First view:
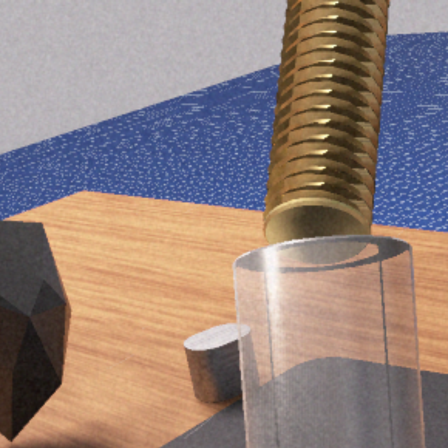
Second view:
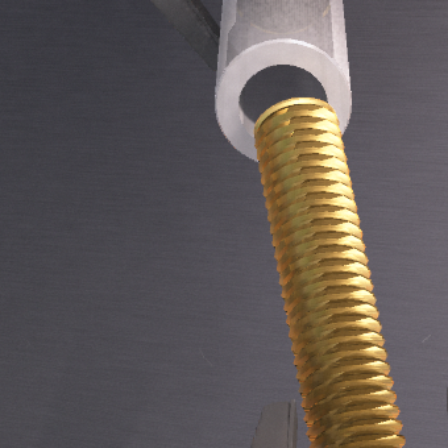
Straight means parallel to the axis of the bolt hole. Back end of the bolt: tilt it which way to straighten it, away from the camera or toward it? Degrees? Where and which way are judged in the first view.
Toward the camera, 22°
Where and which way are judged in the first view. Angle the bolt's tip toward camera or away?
away
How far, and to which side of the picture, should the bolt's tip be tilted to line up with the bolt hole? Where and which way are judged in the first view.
8° to the right
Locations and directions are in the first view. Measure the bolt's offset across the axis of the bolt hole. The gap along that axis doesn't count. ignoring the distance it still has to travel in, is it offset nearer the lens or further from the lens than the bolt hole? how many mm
further from the lens, 3 mm
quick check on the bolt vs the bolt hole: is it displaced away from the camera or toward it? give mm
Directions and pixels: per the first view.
away from the camera, 3 mm
